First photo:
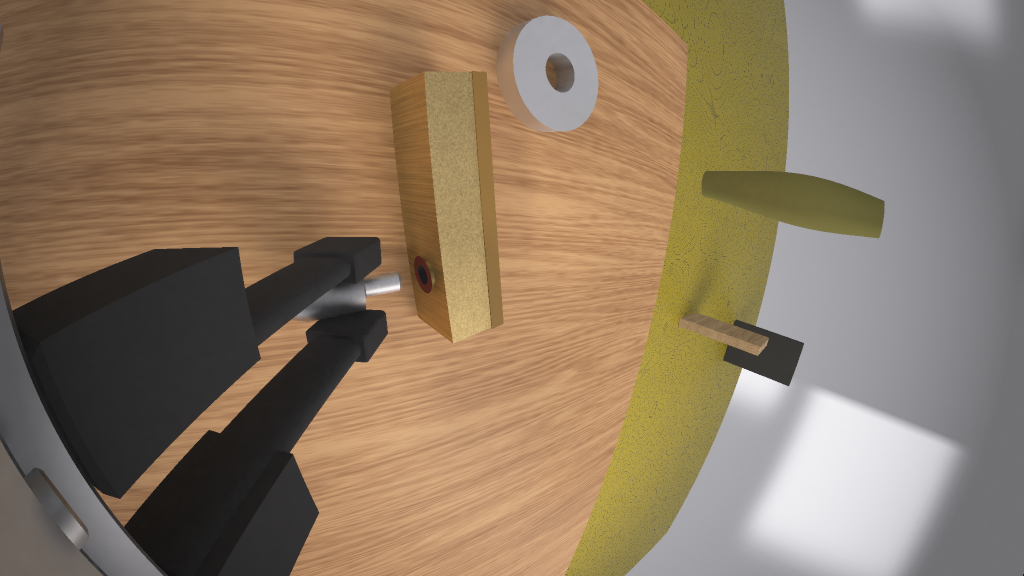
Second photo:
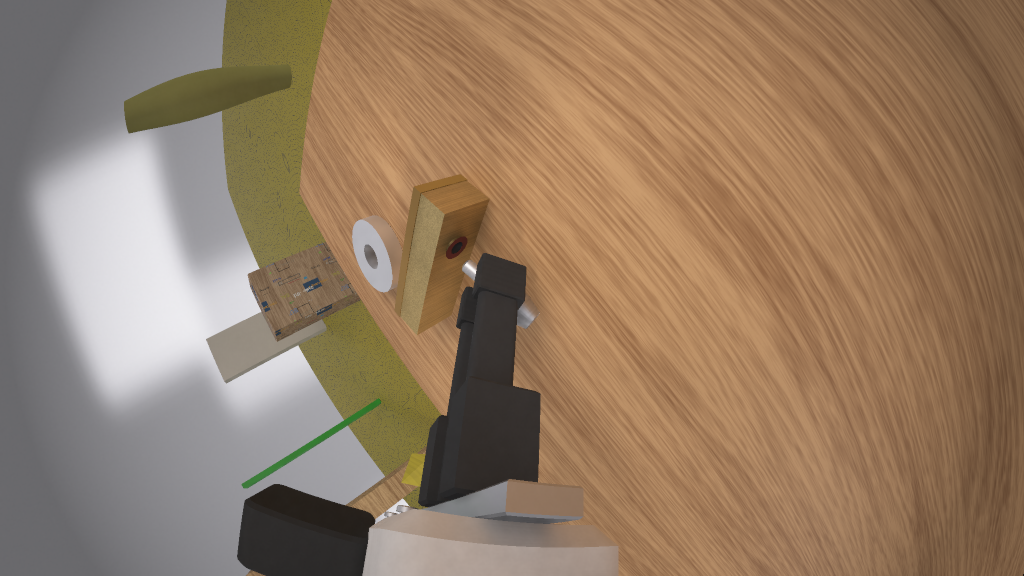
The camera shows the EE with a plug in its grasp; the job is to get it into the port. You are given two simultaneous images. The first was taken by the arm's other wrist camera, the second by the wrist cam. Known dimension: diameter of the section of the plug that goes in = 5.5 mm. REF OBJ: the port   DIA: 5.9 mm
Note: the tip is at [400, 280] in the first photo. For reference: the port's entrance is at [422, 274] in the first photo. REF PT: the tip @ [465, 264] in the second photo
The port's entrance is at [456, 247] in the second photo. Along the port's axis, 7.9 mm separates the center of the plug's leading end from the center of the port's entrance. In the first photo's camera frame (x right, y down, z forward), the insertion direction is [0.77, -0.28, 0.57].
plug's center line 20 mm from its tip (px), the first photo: [328, 293]
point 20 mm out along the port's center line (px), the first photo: [357, 295]
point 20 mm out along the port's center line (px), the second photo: [491, 280]
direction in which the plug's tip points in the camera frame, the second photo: [-0.76, -0.63, 0.17]
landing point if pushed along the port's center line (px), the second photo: [452, 251]
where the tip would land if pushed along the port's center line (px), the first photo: [425, 272]
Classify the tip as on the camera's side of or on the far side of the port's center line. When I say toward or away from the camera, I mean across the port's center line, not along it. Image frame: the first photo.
camera's side
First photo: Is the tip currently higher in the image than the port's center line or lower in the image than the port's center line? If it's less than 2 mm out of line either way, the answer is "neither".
neither
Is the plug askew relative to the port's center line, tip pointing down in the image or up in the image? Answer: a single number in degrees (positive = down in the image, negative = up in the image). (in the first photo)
7
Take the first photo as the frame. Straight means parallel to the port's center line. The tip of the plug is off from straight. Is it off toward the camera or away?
toward
